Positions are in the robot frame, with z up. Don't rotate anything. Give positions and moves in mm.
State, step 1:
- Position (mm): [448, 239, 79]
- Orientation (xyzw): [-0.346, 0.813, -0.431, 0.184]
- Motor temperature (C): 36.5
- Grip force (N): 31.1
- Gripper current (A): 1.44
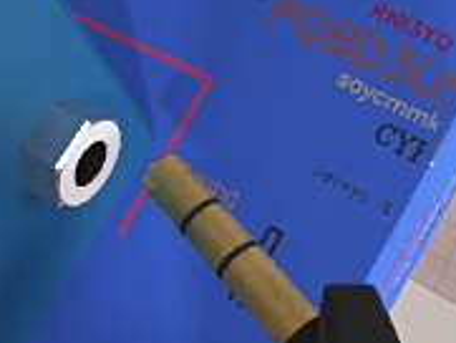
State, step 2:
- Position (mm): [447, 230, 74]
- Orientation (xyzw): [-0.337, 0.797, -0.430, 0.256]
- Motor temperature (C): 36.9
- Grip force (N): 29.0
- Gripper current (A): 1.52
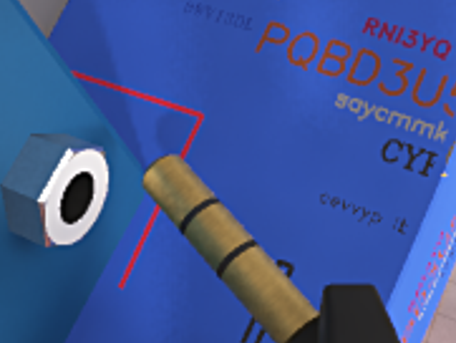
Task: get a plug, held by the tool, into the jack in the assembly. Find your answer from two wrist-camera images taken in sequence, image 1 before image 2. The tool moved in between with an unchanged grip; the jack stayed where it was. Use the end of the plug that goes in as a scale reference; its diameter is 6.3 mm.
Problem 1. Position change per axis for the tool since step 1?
[-1, -9, -5]
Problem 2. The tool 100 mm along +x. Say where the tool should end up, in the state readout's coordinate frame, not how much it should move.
[547, 230, 74]
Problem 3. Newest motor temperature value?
36.9 C
